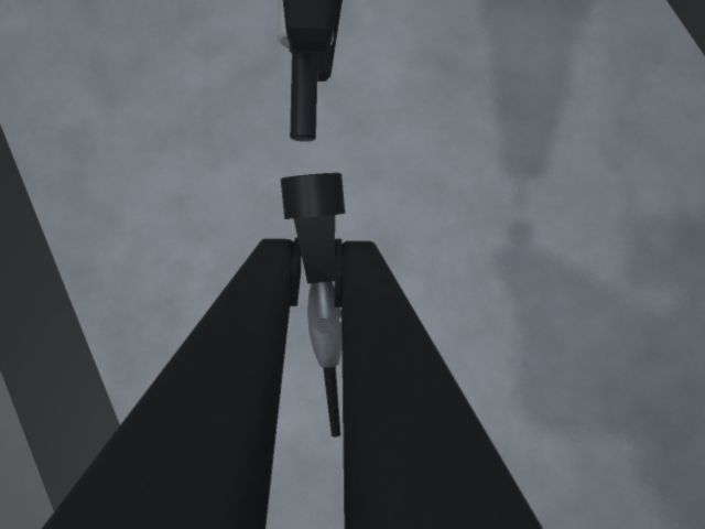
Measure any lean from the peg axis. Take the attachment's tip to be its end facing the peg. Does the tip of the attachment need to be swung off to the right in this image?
Yes.

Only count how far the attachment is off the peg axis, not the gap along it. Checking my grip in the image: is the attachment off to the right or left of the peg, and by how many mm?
Right, 2 mm

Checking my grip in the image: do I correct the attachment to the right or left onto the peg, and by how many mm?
Left, 2 mm

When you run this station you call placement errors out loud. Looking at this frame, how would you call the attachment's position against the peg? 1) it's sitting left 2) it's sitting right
2

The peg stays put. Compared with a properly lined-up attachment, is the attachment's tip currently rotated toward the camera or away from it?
The tip is rotated 5° toward the camera.

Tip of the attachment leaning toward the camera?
Yes
